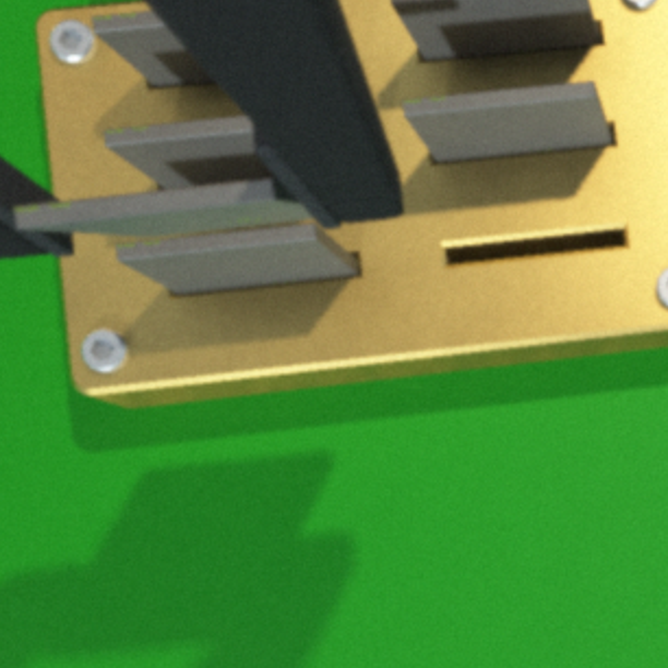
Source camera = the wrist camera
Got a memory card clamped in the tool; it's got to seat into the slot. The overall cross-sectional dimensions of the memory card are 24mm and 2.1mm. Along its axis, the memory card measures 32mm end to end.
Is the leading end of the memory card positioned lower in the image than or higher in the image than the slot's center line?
lower

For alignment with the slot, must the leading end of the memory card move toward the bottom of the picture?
no

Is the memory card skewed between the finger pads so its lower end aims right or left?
right

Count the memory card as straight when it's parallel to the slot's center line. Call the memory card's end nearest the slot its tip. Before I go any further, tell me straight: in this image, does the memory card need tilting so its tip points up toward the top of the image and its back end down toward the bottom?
No

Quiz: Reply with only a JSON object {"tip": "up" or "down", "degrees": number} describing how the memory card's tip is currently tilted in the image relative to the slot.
{"tip": "up", "degrees": 12.2}

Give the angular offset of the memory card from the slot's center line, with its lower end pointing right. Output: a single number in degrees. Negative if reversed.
0.7

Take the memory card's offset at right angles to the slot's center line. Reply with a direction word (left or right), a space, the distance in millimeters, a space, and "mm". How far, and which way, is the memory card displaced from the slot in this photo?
left 26.0 mm

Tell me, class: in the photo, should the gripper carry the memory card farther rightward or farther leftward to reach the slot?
It should carry it farther rightward.
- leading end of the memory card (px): (256, 215)
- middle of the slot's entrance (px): (535, 245)
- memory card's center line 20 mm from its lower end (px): (191, 208)
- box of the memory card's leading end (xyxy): [147, 194, 364, 237]
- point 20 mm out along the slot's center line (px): (511, 208)
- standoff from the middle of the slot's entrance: 35.7 mm
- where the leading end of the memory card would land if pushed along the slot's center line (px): (340, 281)
